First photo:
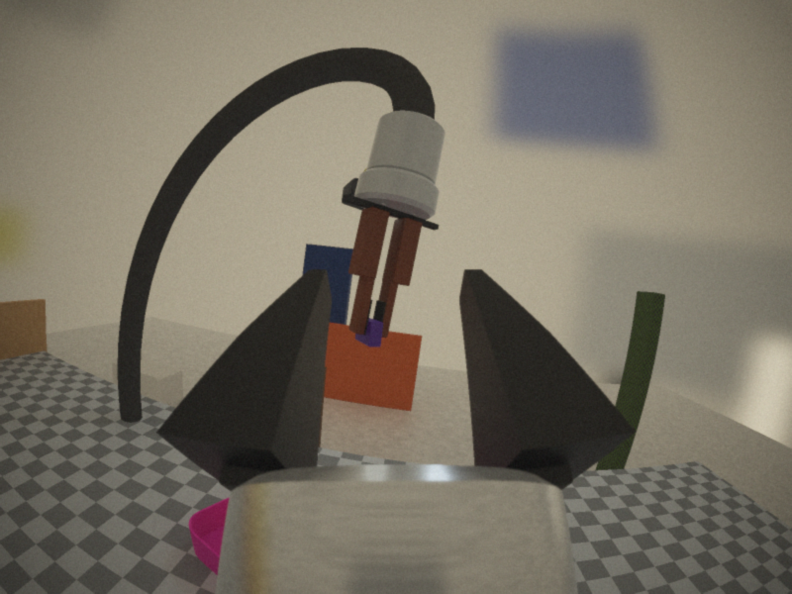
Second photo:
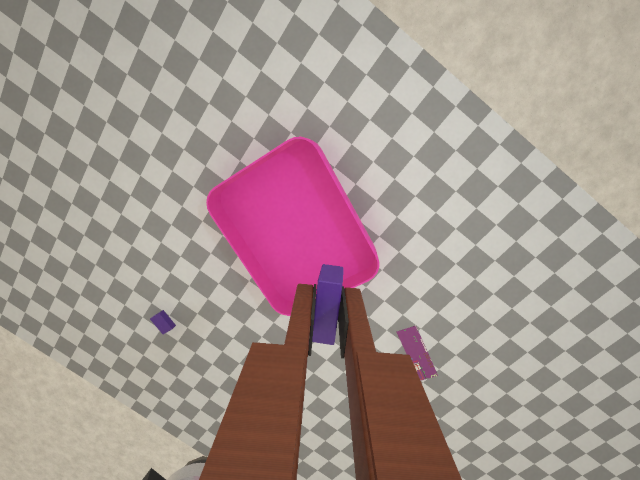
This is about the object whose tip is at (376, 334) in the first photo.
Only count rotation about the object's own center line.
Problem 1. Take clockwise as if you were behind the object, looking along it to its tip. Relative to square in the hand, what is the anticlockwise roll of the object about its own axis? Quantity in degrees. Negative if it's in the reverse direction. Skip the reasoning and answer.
-5
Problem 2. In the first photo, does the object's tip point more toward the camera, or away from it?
toward
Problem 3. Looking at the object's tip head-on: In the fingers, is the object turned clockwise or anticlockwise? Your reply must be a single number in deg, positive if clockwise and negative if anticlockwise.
-5
